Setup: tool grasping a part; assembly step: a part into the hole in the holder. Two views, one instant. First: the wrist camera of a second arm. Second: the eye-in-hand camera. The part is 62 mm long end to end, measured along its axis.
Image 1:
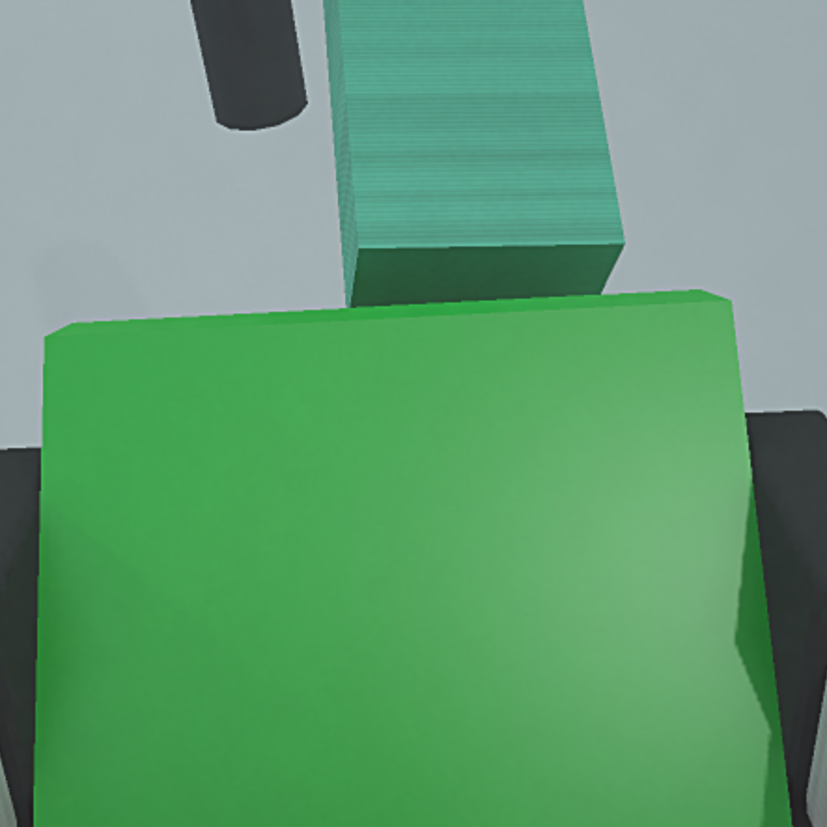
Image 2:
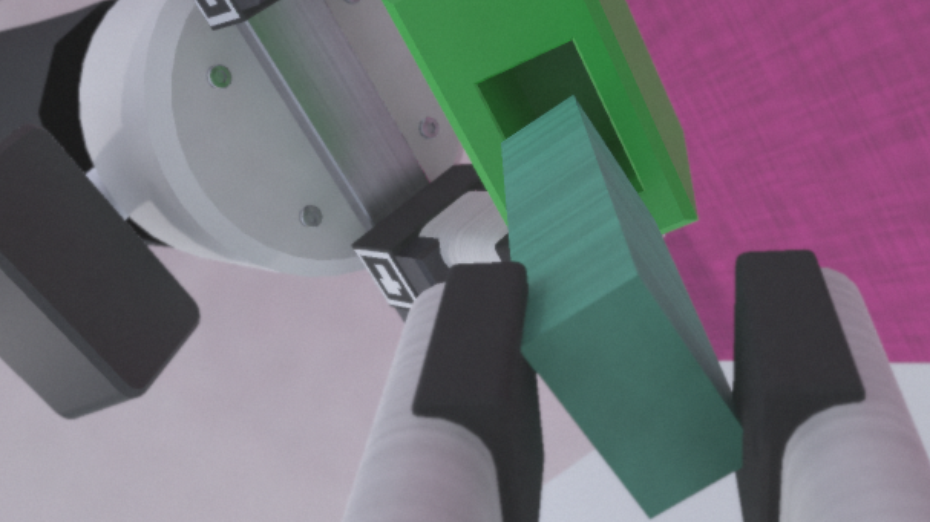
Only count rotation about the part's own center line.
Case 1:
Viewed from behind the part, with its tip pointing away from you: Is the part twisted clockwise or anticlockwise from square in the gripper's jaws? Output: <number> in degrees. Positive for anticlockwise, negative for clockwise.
29

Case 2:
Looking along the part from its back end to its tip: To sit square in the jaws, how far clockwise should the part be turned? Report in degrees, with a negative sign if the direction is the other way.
29

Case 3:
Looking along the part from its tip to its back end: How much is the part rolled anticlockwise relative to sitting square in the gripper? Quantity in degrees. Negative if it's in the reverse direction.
-29

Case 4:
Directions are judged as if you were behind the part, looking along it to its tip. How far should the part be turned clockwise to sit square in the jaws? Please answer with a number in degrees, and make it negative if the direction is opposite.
29
